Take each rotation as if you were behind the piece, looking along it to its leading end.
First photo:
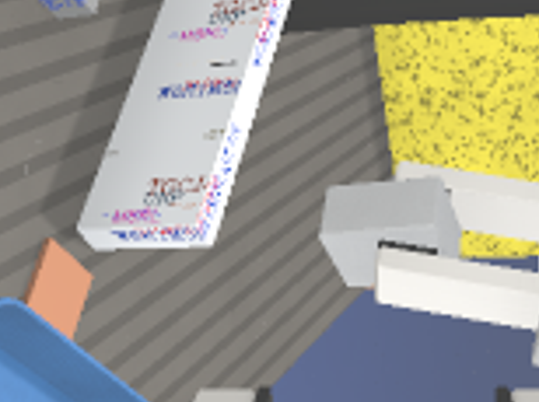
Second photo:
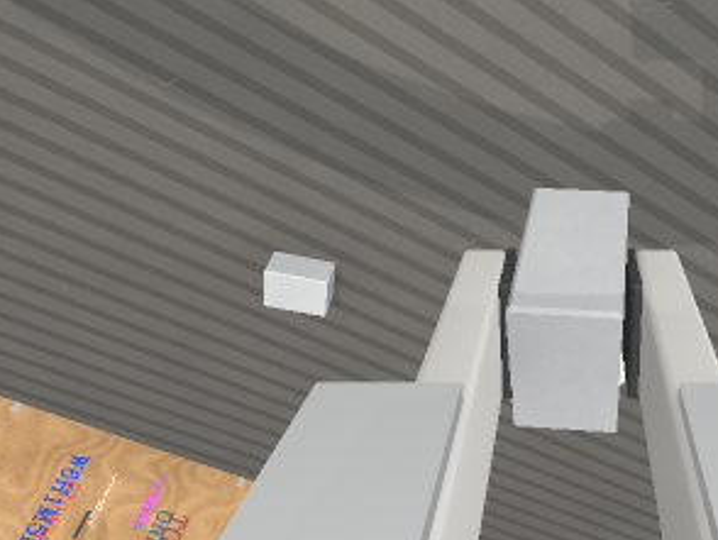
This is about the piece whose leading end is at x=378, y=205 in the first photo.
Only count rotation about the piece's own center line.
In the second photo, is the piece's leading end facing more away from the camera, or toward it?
away

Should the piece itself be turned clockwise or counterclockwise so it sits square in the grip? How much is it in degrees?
counterclockwise, 5.0°
